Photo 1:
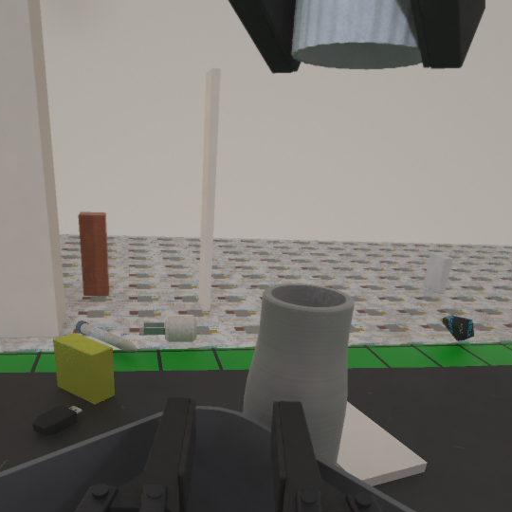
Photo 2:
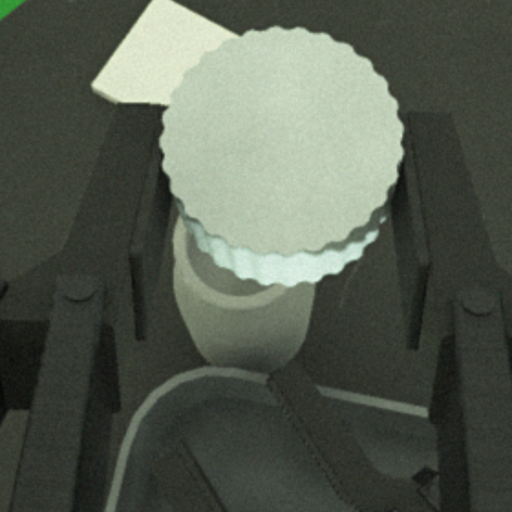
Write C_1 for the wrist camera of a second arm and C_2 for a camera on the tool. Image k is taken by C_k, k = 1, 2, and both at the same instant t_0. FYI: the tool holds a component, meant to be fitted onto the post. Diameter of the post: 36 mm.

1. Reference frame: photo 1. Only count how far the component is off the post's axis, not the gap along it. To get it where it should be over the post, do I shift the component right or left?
left

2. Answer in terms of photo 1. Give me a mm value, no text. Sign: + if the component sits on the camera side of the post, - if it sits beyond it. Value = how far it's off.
11

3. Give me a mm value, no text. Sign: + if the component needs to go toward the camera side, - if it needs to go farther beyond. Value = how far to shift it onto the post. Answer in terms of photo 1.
-11

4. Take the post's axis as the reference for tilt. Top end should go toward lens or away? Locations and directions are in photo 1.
toward

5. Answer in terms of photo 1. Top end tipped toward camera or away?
away

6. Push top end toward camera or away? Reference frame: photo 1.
toward
